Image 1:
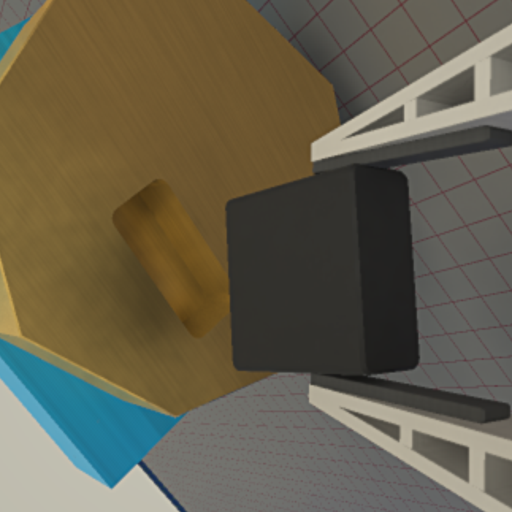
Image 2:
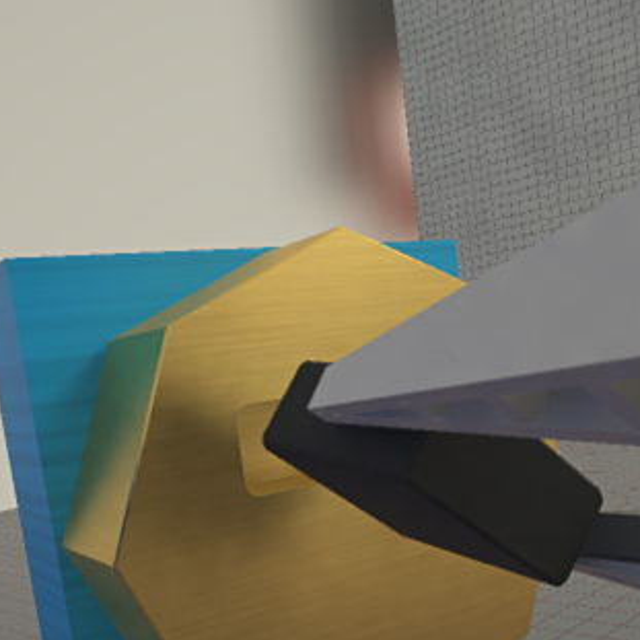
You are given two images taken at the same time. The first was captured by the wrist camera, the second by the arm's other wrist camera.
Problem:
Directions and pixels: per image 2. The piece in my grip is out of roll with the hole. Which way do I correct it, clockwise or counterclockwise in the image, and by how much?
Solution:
Counterclockwise, by 38°.
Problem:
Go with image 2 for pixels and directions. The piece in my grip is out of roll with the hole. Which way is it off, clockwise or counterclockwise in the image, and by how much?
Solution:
Clockwise, by 38°.
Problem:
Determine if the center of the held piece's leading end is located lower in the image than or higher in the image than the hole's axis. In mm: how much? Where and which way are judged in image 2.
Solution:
Lower, 3 mm
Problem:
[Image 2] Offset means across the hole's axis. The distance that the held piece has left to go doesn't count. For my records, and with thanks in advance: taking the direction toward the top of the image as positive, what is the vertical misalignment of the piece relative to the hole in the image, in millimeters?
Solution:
-3 mm
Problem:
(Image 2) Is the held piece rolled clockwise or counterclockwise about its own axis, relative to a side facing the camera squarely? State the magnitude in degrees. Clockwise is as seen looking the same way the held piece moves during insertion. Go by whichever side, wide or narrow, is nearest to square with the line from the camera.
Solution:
Clockwise, 18°
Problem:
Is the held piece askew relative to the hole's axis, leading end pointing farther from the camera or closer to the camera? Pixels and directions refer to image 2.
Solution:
Closer
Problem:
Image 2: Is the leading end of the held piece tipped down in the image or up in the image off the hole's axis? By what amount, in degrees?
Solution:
Up, 6°
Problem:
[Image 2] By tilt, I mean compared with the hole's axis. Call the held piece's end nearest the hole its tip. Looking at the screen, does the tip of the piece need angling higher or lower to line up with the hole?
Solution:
Lower
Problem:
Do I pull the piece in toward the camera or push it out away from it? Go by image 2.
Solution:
Push it out away from the camera, 8 mm.
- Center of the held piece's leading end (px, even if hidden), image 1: (256, 284)
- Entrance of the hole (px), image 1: (179, 260)
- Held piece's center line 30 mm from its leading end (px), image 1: (363, 271)
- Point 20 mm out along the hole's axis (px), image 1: (225, 256)
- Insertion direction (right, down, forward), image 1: [-0.57, 0.01, 0.82]
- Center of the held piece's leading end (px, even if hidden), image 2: (358, 453)
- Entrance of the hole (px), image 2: (326, 436)
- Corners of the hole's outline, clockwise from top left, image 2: (234, 405), (398, 381), (408, 464), (247, 499)
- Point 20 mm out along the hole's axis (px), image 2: (389, 437)
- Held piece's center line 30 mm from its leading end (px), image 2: (486, 481)
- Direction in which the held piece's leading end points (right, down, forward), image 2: [-0.57, -0.16, 0.80]
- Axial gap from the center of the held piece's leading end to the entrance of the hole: 23 mm
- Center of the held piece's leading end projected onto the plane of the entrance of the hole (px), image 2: (289, 450)
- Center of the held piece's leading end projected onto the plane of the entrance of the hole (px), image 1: (202, 285)
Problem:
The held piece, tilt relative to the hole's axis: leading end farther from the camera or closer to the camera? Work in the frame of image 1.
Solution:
Closer
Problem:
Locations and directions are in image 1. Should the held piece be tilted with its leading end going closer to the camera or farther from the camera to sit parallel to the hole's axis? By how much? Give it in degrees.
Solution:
Farther, 5°
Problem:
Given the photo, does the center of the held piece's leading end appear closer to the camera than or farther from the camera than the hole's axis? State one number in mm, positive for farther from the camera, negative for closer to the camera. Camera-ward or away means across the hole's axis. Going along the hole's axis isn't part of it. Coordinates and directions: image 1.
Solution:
+6
